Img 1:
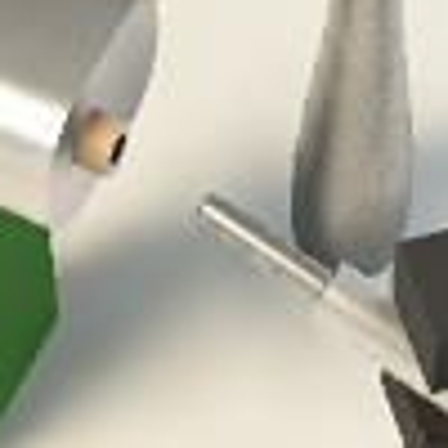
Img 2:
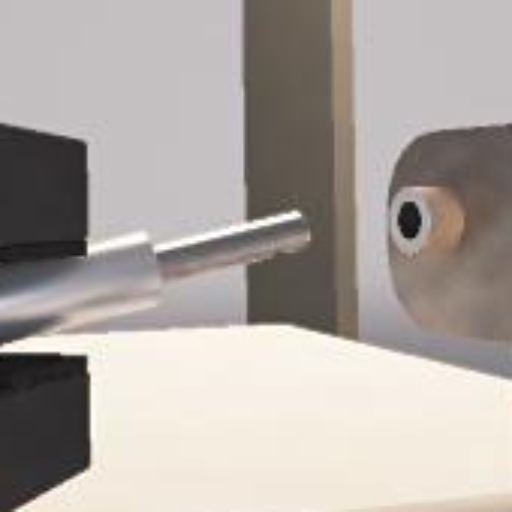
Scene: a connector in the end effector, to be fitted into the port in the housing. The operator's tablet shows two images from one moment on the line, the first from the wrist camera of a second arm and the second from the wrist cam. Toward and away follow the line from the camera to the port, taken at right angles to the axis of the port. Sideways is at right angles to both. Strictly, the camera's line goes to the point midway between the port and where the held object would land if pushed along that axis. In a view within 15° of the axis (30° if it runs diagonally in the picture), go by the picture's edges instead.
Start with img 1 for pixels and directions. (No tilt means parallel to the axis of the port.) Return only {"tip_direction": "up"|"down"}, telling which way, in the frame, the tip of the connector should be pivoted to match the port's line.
{"tip_direction": "down"}
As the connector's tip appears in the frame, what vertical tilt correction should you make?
Tip tilted down
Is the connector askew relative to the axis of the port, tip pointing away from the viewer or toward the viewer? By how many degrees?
Toward, 6°
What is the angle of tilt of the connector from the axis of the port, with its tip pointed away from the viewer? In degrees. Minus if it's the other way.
-6
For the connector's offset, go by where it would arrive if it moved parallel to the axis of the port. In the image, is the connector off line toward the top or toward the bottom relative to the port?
Toward the bottom
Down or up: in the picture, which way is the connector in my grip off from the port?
down
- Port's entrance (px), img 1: [117, 149]
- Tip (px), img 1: [201, 204]
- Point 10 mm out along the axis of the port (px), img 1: [189, 179]
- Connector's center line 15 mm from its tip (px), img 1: [306, 275]
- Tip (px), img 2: [304, 229]
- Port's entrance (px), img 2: [409, 220]
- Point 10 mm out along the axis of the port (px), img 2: [334, 222]
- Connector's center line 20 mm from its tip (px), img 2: [128, 273]
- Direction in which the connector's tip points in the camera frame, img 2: [0.87, -0.19, 0.46]
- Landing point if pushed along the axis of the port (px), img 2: [398, 226]
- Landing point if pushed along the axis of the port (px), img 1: [110, 165]
